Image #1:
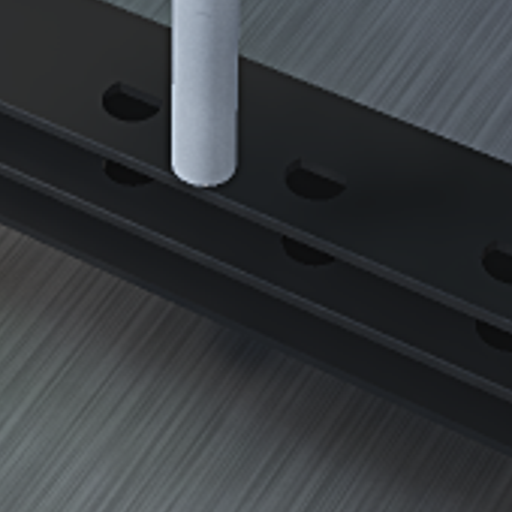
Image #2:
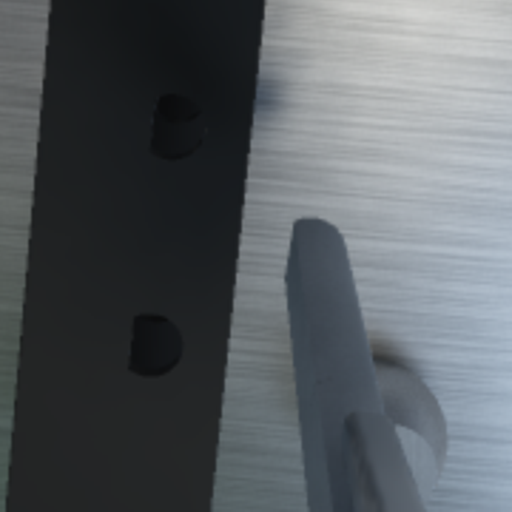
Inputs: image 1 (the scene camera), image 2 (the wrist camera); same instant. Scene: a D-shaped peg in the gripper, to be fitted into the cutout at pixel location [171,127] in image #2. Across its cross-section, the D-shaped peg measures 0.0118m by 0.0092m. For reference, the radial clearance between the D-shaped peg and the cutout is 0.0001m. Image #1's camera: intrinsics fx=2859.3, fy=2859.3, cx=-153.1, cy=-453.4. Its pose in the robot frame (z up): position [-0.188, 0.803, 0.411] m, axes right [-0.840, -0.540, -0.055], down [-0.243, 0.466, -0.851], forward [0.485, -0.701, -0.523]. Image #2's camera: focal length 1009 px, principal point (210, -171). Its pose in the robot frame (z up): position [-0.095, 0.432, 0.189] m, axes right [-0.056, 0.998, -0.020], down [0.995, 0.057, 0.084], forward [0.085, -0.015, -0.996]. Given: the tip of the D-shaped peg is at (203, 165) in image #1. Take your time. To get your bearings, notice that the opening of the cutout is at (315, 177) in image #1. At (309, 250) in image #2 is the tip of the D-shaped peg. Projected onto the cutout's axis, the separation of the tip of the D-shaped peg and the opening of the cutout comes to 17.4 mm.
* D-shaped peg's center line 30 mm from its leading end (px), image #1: (205, 42)
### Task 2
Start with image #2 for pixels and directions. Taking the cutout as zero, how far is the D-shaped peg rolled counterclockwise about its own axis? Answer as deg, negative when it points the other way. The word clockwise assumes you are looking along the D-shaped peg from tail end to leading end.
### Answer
-3
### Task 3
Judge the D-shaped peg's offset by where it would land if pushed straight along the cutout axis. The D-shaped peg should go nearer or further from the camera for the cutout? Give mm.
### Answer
Nearer, 13.9 mm.
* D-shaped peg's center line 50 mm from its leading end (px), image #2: (345, 475)
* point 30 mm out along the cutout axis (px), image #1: (320, 59)
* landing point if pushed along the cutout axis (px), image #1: (202, 233)
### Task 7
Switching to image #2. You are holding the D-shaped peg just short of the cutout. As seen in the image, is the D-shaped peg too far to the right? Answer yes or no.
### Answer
Yes
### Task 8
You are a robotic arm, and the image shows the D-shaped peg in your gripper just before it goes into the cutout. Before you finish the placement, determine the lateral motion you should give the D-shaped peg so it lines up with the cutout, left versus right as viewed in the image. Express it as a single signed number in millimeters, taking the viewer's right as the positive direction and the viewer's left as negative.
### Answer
-22.9 mm
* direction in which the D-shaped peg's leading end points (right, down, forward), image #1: [0.05, 0.85, 0.52]
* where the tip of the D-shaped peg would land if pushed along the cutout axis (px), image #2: (302, 201)
